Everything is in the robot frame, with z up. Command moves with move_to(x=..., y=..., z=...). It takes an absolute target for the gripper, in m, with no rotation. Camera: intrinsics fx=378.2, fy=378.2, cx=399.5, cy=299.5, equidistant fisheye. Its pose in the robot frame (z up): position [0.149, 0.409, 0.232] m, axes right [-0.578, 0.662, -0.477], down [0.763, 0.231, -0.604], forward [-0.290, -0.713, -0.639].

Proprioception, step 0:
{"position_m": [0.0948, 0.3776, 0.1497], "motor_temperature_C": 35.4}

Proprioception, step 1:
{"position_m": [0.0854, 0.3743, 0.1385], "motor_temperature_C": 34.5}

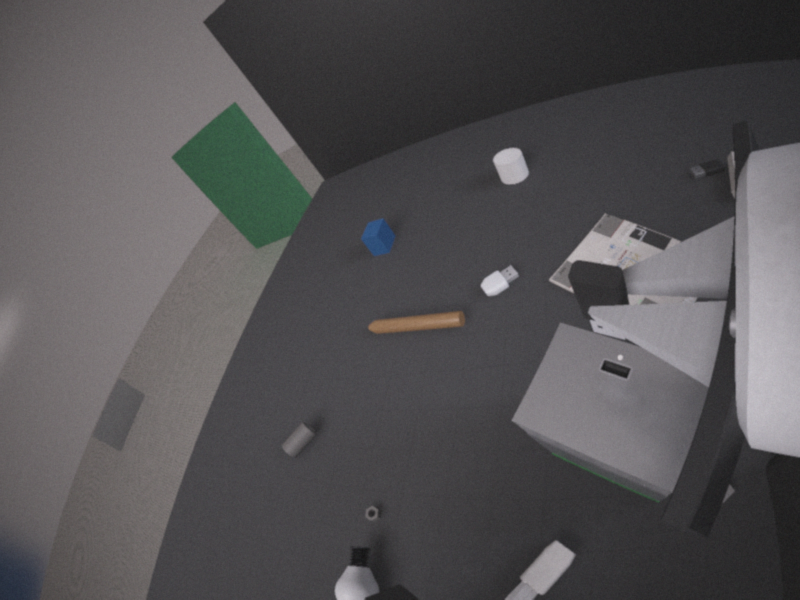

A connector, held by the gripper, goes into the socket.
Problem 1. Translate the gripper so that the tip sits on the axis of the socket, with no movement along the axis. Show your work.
Now at [0.0854, 0.3743, 0.1385]
Move by [0.0040, 0.0010, -0.0005]
x: 0.0854 + 0.0040 = 0.0894
y: 0.3743 + 0.0010 = 0.3753
z: 0.1385 - 0.0005 = 0.1380
So: move_to(x=0.0894, y=0.3753, z=0.1380)

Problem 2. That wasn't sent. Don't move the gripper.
move_to(x=0.0854, y=0.3743, z=0.1385)
